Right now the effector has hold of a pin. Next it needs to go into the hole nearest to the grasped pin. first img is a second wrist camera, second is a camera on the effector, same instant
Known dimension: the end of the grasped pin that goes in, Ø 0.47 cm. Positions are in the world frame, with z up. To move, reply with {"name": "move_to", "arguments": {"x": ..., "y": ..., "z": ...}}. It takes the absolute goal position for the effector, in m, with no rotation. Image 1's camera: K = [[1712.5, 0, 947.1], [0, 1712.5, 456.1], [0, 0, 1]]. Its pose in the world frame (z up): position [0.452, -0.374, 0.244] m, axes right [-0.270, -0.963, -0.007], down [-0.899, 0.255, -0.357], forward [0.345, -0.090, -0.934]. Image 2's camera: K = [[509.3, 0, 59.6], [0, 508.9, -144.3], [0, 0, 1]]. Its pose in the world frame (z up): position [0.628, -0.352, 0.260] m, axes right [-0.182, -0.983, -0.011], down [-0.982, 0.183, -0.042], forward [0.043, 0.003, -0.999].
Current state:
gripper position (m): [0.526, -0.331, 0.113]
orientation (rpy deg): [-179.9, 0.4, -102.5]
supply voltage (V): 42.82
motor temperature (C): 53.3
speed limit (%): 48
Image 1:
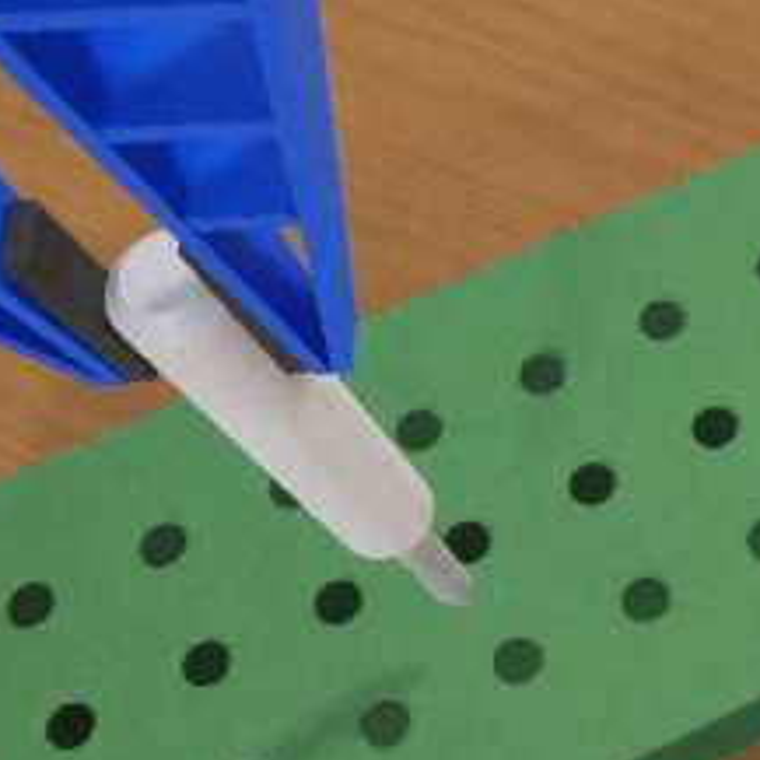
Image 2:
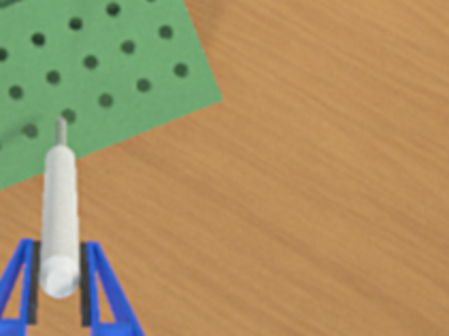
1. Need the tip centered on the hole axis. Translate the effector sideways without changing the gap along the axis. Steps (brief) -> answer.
Now at [0.526, -0.331, 0.113]
Move by [-0.006, -0.002, 0.000]
x: 0.526 - 0.006 = 0.520
y: -0.331 - 0.002 = -0.333
z: 0.113 + 0.000 = 0.113
Answer: {"name": "move_to", "arguments": {"x": 0.520, "y": -0.333, "z": 0.113}}
